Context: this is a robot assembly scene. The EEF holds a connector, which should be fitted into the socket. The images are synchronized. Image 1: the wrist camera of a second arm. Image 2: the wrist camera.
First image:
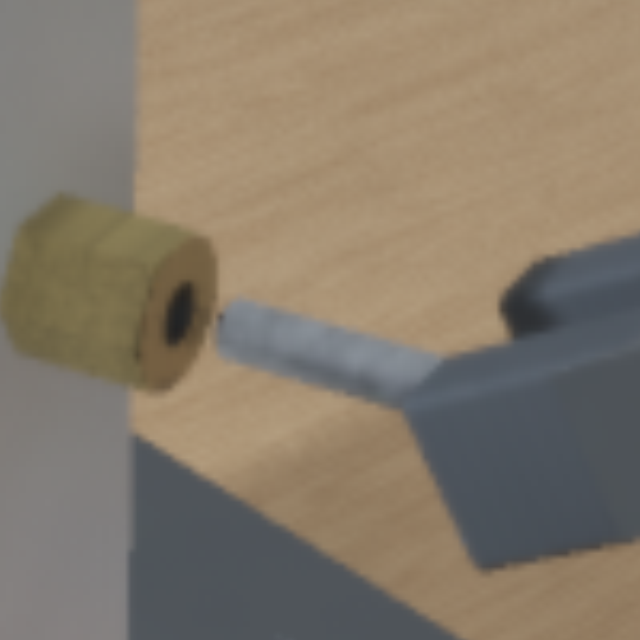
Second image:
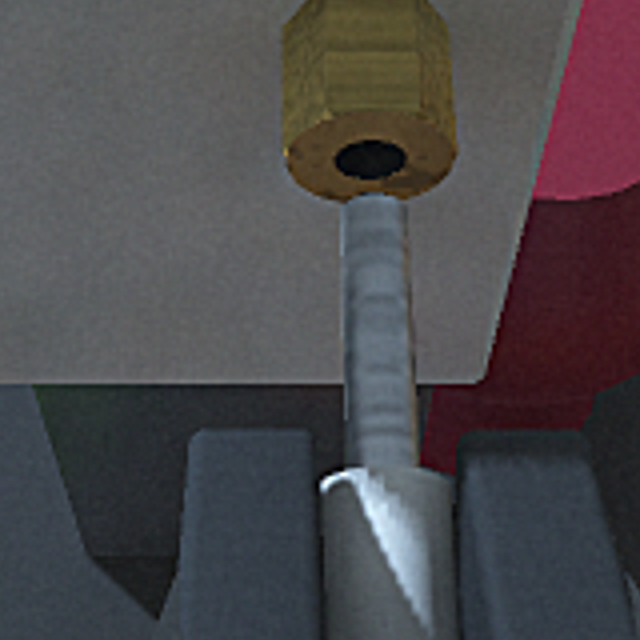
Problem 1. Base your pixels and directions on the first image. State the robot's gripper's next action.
It's lined up and straight, so slide it straight in.
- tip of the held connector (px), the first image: (223, 326)
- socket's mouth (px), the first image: (179, 314)
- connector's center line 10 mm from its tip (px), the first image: (368, 368)
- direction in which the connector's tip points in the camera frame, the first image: [-0.89, -0.28, 0.35]
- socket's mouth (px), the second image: (370, 159)
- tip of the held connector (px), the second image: (373, 203)
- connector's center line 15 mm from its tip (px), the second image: (382, 438)
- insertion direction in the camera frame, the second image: [0.00, -0.85, 0.53]
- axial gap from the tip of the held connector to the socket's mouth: 3.1 mm
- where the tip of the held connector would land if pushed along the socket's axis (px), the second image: (371, 159)
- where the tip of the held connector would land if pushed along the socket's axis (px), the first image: (179, 313)
